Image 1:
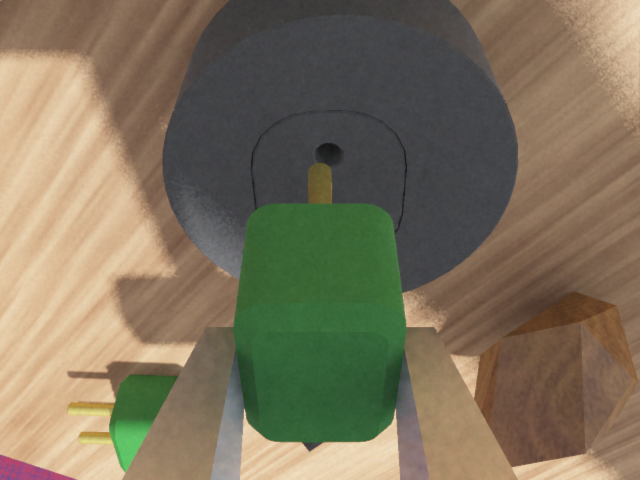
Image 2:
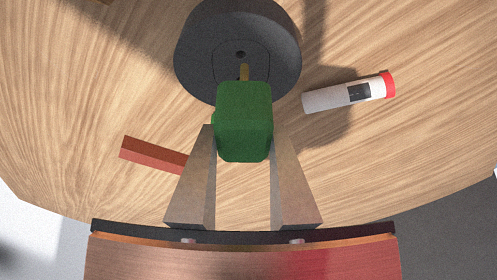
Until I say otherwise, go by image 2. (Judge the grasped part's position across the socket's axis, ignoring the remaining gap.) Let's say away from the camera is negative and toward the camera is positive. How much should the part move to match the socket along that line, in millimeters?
+1.4 mm
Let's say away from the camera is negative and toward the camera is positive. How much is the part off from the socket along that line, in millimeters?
-1.4 mm
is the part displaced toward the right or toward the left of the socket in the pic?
toward the right
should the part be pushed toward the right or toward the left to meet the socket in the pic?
toward the left
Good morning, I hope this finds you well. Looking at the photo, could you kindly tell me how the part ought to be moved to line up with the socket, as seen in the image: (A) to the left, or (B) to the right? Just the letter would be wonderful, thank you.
A
